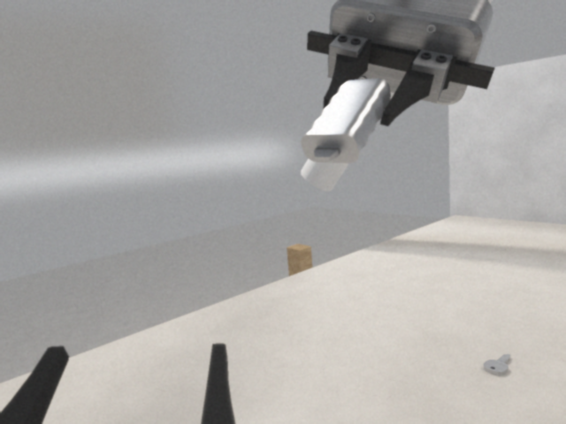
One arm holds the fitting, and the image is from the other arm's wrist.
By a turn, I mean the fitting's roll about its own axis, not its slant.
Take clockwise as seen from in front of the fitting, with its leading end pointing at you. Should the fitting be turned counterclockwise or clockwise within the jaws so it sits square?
Clockwise

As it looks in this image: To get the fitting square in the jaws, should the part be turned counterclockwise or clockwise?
Clockwise

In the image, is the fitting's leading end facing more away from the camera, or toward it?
Toward
